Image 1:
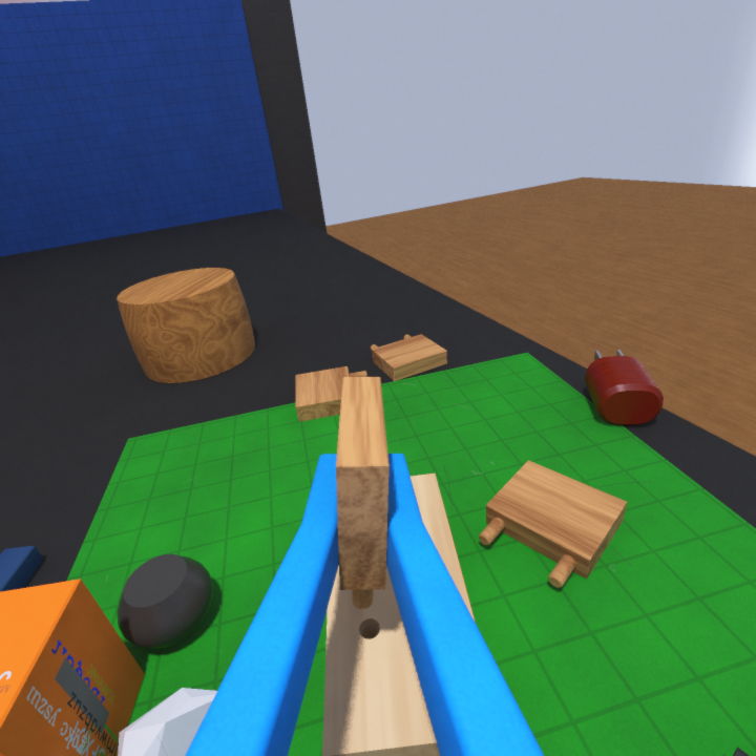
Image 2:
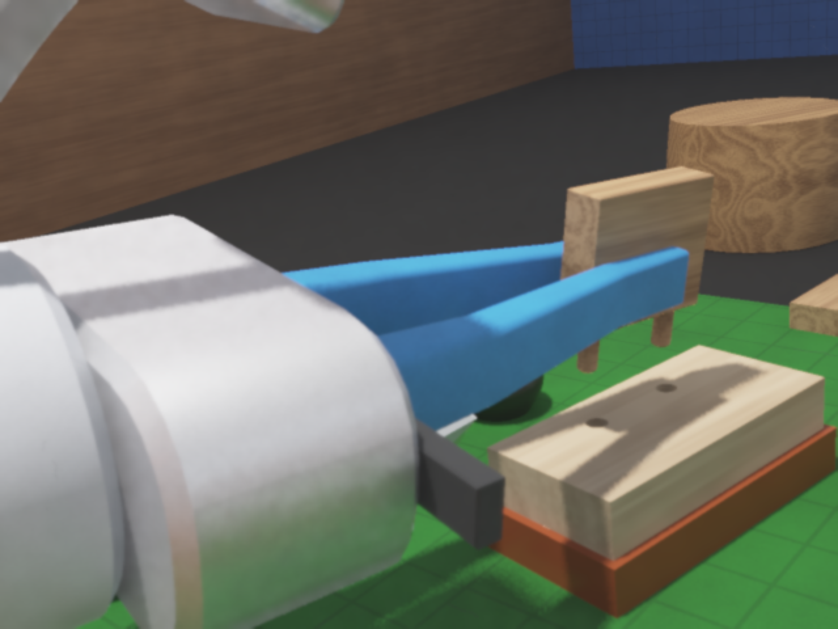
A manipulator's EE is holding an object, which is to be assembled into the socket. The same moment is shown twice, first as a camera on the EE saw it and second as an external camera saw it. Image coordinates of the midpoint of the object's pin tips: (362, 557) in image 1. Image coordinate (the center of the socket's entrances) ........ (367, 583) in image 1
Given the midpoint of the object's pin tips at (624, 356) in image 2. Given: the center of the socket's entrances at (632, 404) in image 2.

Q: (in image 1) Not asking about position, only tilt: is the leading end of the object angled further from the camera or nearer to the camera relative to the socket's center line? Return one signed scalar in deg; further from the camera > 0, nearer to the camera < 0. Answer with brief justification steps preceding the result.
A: If it were straight, the object would be seen about 40° from end-on
It's seen about 43° from end-on
Its top leans 43 - 40 = 3° further from the camera, so its leading end points nearer to the camera
Answer: -3
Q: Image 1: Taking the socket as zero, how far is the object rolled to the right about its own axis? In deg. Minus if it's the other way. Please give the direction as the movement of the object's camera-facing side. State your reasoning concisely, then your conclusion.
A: Across its leading end, its midline runs from (353, 557) to (371, 557)
Matched to the socket, that would run from (353, 558) to (371, 557)
So it's rolled about 2° to the left
Answer: -2
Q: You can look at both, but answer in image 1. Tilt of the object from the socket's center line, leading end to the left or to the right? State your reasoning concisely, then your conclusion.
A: Leading end at (362, 557)
50 mm back along its center line: (362, 414)
If it were straight, that would be at (337, 423)
The difference has a component of 26.1 px to the right
At about 3.97 px/mm, that's 26.1 / 3.97 = 6.6 mm
Its top leans asin(6.6 / 50) = 8° that way, so its leading end points to the left
Answer: left
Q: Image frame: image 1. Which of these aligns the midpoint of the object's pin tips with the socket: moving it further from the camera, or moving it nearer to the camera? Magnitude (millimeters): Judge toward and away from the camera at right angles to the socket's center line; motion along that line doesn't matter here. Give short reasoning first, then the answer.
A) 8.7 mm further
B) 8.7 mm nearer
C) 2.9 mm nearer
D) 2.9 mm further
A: Image 1: leading end at (362, 557), socket at (367, 583)
Image 2: leading end at (624, 356), socket at (632, 404)
Let g be the gap along the axis, d the offset away from image 1's camera, and s the offset to the right in image 1
s ≈ 0.0 mm
In image 1 it looks 7.3 mm out along the axis: 0.6 g + 0.8 d = 7.3
In image 2 it looks 13.6 mm out along the axis: 0.91 g + 0.35 d - 0.24 s = 13.6
Solving: g = 16.1 mm, d = -2.9 mm
Answer: D
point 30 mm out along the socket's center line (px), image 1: (355, 518)
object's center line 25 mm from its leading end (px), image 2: (633, 272)
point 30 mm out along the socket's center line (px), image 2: (628, 306)
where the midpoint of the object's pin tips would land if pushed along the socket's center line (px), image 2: (626, 408)
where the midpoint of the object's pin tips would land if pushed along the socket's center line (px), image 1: (368, 591)
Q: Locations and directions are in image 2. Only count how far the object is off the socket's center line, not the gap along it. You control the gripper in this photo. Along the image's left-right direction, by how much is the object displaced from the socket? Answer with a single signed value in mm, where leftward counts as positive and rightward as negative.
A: +1.6 mm
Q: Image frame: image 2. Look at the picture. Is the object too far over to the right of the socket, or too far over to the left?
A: left
